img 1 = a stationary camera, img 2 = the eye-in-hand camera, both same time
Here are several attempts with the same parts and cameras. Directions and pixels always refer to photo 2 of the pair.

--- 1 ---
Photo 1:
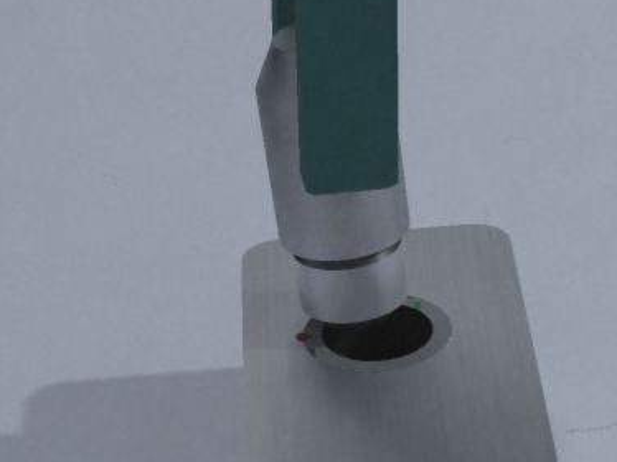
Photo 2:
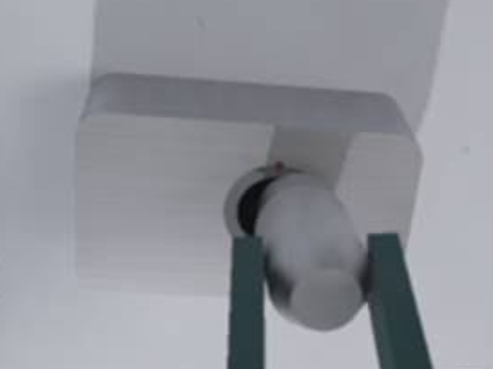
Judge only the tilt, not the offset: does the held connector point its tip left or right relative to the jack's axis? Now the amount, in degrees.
left, 3°
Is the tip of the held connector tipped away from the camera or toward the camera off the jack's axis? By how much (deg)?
away, 3°
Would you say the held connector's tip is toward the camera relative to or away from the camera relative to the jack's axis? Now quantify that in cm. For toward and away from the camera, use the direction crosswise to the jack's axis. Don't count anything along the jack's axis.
toward, 0.18 cm
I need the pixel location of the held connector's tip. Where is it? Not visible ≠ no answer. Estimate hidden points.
(294, 204)

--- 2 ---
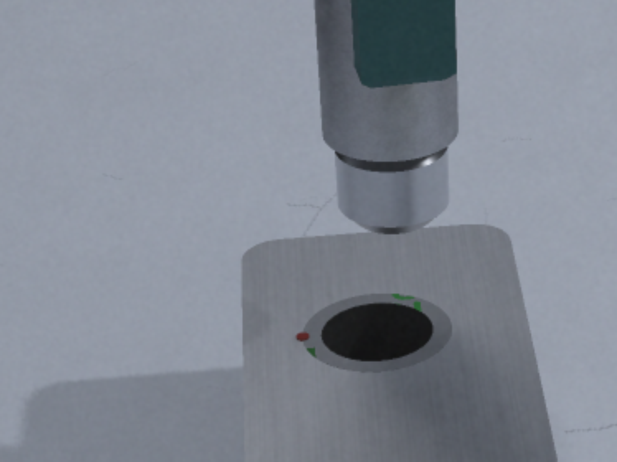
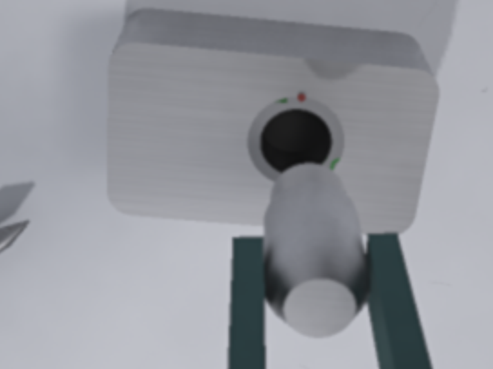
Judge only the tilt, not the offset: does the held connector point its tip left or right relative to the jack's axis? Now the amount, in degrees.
0°
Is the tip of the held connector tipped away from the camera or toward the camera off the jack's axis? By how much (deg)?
toward, 1°
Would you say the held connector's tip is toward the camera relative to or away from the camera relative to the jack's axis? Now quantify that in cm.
away, 0.42 cm
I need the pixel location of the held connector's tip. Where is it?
(307, 192)
